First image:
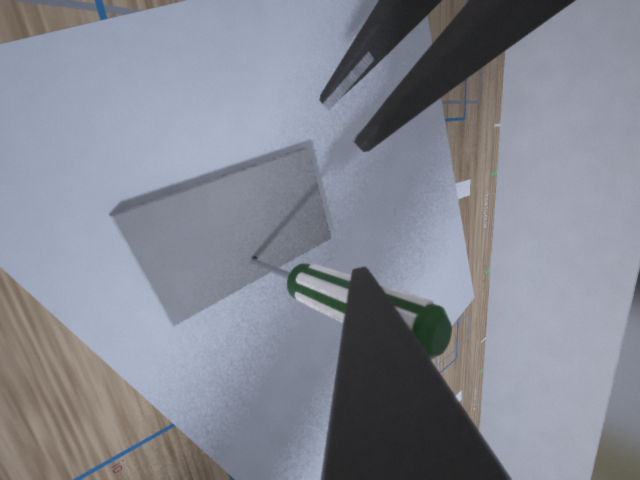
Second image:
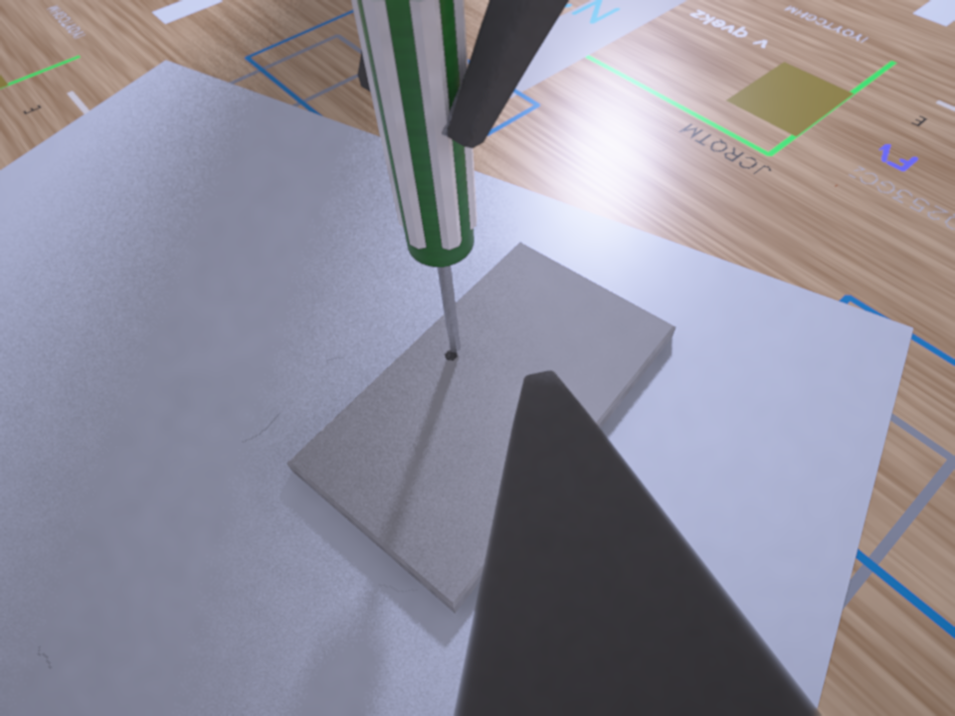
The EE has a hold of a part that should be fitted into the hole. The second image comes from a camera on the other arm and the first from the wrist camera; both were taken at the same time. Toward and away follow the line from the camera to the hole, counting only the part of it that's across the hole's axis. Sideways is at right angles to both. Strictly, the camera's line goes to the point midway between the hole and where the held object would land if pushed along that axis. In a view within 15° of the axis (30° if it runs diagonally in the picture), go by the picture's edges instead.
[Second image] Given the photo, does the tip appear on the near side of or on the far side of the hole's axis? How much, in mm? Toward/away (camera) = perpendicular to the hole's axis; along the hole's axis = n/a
far side, 1.5 mm

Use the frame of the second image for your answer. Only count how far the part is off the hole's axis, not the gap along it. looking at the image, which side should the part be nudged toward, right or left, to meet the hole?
left

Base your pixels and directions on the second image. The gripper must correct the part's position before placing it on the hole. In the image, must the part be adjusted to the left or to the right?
To the left

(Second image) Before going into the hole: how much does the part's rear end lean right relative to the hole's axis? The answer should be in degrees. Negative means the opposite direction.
-1

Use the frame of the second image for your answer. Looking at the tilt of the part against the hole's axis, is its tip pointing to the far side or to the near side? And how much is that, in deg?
far side, 3°

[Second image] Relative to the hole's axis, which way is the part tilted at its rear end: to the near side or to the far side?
near side
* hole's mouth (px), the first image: (254,259)
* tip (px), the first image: (252,261)
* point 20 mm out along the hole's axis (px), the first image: (270,267)
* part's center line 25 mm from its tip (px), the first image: (274,270)
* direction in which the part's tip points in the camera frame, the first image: [-0.64, -0.14, 0.76]
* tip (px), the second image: (455,348)
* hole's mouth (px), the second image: (450,355)
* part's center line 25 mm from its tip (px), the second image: (448,301)
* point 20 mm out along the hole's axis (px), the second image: (446,316)
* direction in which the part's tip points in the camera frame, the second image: [0.04, 0.52, 0.85]
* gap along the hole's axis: 1.3 mm
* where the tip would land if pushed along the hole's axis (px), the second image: (455,350)
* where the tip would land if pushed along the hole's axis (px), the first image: (251,260)
